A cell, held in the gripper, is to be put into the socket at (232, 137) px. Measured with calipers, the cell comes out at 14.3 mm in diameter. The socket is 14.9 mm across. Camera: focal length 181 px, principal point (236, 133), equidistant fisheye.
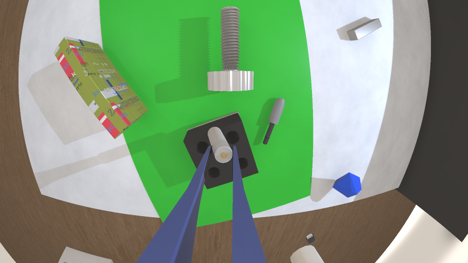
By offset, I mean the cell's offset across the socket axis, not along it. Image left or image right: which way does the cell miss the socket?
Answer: Image left
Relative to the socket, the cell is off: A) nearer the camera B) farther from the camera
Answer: A
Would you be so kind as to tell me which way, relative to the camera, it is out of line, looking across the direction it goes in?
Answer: Toward the camera
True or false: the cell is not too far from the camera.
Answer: True
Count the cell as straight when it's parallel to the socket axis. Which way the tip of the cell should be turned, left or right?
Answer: It should be turned to the right.
